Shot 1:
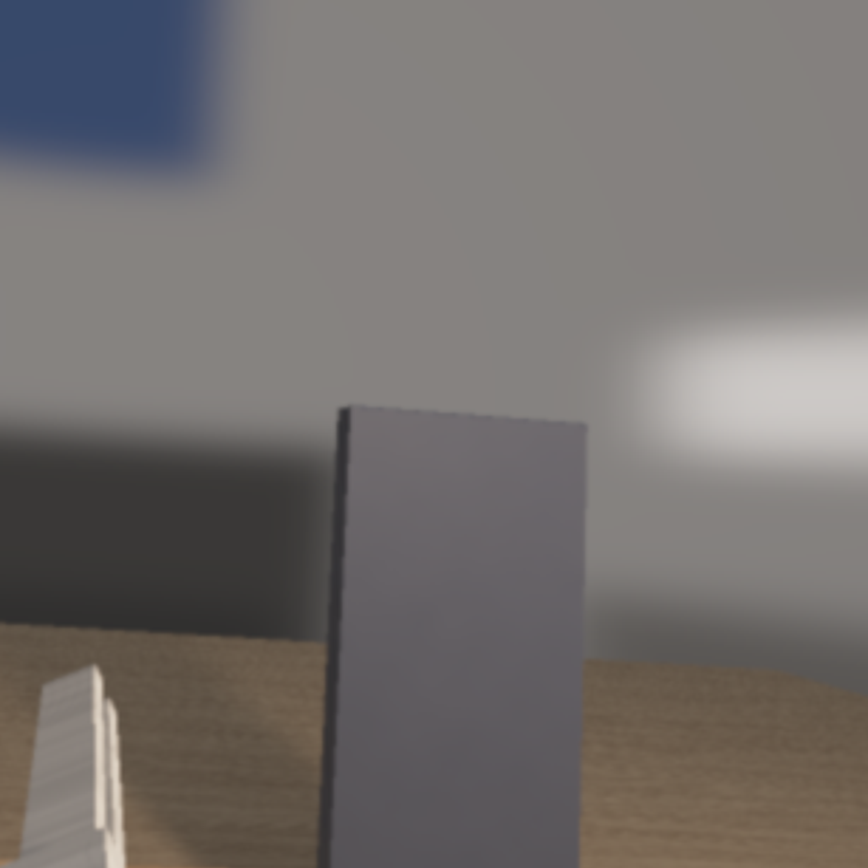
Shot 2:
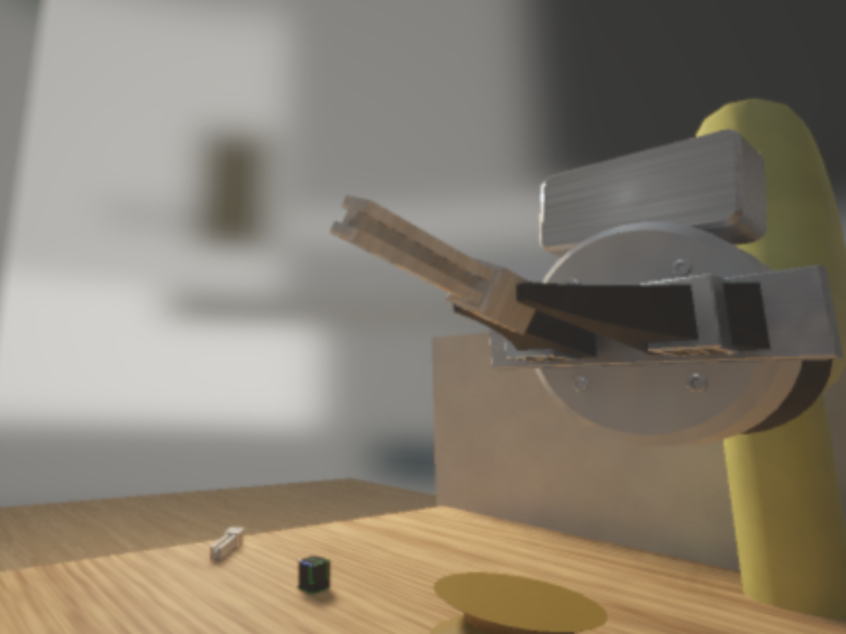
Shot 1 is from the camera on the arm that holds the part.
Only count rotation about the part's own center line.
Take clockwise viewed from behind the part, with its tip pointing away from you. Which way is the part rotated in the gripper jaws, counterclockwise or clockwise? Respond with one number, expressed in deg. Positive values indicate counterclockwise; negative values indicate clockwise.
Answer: 26

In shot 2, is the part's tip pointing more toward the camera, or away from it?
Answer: toward

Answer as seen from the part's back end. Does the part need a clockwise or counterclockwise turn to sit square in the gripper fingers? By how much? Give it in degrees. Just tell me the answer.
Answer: 26° clockwise

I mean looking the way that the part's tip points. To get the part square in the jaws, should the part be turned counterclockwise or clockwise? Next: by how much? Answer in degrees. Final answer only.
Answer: 26° clockwise
